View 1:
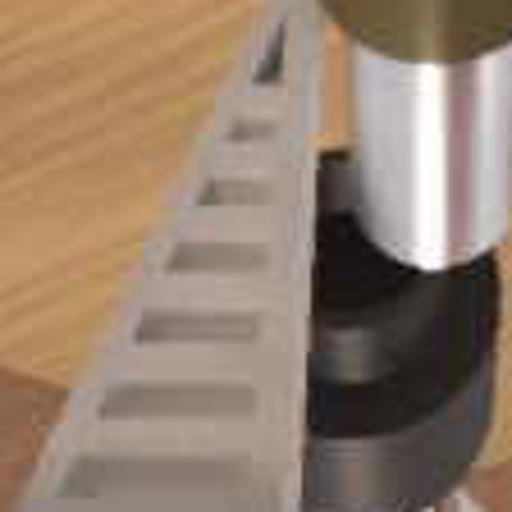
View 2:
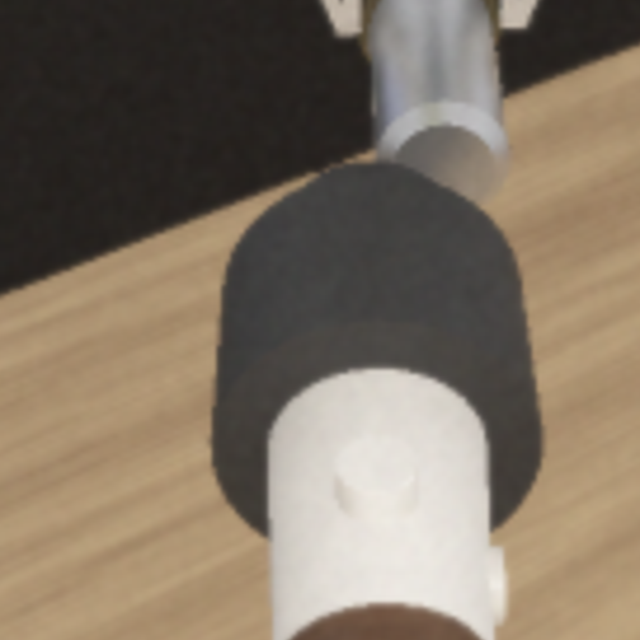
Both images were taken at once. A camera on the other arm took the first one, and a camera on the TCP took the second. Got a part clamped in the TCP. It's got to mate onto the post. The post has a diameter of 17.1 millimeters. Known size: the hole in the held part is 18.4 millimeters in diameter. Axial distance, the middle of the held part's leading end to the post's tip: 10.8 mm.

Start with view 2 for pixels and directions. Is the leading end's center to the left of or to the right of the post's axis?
Left

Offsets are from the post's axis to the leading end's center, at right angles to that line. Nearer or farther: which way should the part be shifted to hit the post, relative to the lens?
Nearer
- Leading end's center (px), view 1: (348, 233)
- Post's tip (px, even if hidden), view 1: (434, 200)
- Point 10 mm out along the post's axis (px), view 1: (434, 248)
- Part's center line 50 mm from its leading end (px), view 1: (363, 423)
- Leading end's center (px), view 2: (370, 238)
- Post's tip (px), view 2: (443, 171)
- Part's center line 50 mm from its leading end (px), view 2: (379, 527)
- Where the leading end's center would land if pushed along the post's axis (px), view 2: (368, 189)
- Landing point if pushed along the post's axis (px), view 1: (344, 181)
